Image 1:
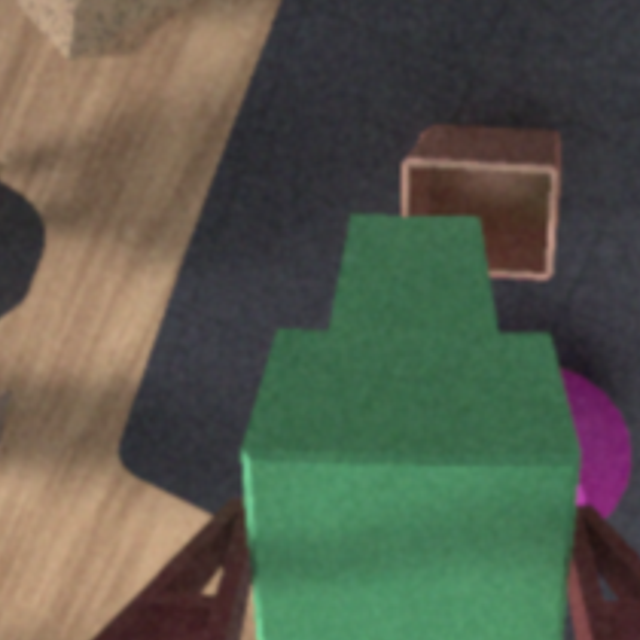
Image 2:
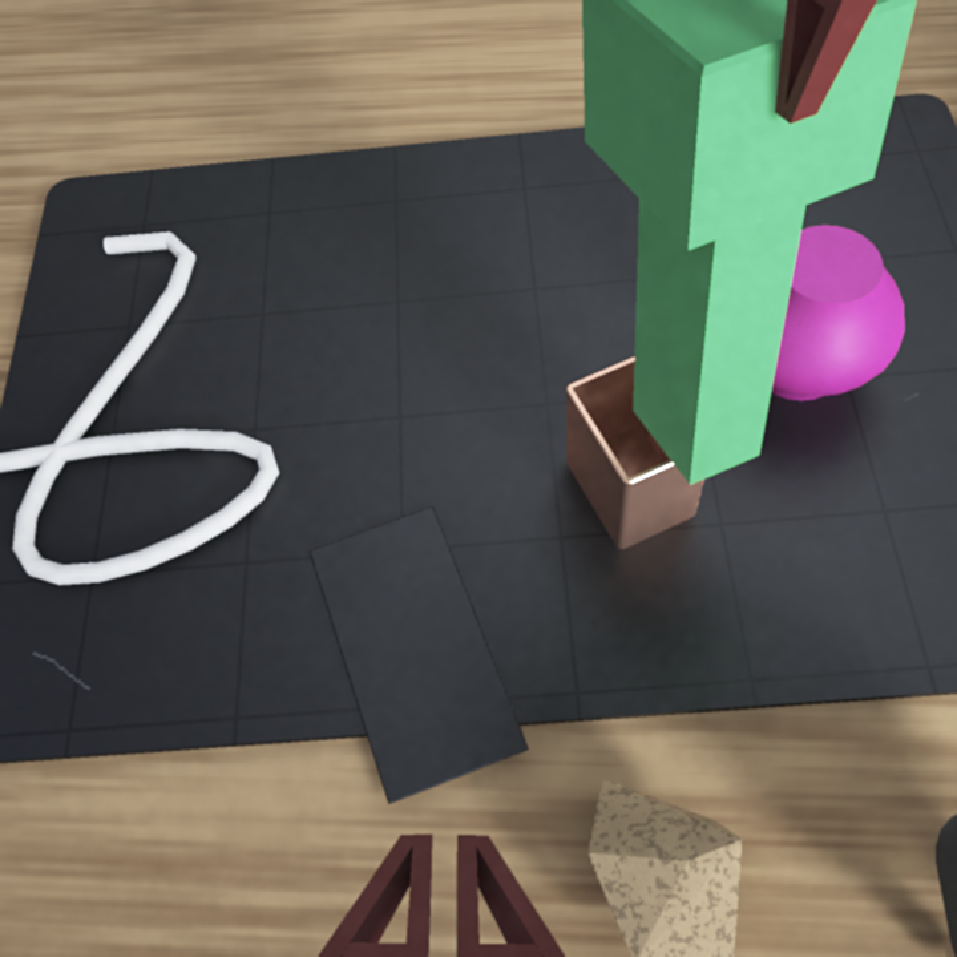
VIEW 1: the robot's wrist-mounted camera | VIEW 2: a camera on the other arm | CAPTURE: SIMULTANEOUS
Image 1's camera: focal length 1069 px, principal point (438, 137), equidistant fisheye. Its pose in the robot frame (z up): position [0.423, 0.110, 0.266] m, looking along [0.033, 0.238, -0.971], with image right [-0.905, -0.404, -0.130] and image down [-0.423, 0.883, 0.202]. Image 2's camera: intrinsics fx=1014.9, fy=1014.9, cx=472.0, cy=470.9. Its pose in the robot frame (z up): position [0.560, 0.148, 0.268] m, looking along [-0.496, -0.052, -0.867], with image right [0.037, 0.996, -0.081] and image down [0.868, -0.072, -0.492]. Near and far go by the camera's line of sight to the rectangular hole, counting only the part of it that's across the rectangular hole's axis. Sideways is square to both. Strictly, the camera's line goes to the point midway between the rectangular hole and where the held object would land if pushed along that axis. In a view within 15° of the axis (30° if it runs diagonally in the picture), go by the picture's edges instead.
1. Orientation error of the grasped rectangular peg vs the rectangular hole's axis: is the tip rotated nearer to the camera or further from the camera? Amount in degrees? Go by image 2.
8° nearer
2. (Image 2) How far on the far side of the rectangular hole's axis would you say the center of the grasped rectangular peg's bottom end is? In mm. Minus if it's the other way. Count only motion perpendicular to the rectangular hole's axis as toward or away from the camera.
-5.4
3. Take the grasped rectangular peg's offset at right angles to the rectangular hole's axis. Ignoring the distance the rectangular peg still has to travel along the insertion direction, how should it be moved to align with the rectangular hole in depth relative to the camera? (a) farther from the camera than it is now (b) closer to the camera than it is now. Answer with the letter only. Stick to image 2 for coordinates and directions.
a
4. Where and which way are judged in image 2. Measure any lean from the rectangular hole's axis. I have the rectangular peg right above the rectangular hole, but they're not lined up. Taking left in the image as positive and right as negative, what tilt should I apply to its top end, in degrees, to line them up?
-3°
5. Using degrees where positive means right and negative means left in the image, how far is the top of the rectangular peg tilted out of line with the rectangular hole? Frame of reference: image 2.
-3°
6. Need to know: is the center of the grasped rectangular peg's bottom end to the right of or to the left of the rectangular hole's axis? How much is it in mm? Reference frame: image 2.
14.9 mm right
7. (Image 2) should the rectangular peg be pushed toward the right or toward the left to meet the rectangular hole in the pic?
toward the left
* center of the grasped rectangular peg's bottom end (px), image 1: (414, 258)
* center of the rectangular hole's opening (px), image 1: (478, 220)
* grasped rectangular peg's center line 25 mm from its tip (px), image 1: (413, 303)
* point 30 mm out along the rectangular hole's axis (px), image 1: (463, 263)
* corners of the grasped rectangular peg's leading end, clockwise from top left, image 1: (351, 214), (479, 217), (476, 300), (351, 298)
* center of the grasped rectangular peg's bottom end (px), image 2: (694, 432)
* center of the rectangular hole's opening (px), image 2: (638, 414)
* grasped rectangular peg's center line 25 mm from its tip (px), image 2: (701, 363)
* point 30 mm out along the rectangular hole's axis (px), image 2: (646, 346)
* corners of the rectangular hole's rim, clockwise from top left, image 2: (571, 387), (647, 354), (708, 442), (628, 478)
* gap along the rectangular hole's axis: 4.0 mm
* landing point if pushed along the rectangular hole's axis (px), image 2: (692, 440)
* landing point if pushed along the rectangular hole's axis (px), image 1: (417, 253)
